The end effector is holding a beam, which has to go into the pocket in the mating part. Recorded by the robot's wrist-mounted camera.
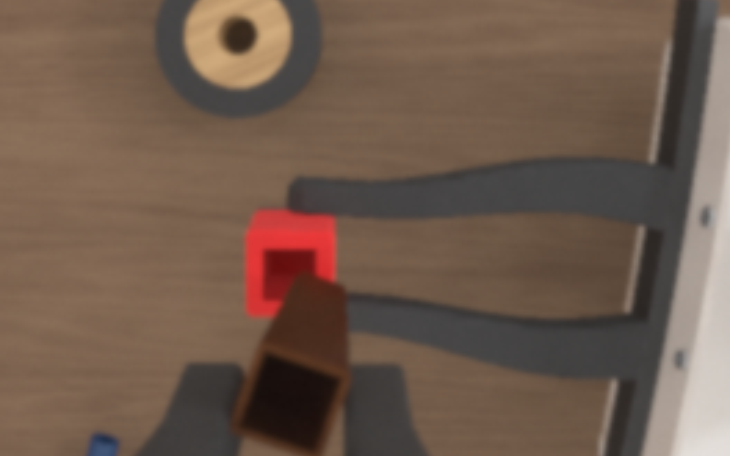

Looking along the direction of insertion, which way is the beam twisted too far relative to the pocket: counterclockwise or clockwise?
clockwise
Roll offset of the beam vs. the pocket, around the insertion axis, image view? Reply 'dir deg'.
cw 19
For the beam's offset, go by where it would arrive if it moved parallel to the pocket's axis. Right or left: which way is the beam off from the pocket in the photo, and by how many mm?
Right, 5.6 mm
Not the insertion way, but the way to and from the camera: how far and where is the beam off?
4.3 mm too far from the camera
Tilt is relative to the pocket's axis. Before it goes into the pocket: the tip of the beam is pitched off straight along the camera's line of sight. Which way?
Away from the lens
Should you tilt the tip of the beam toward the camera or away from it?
toward
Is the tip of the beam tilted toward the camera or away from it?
away
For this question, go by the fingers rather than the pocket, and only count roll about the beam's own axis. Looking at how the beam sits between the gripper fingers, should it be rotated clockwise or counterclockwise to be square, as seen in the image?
Counterclockwise
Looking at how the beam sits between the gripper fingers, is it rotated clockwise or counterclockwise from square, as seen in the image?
Clockwise
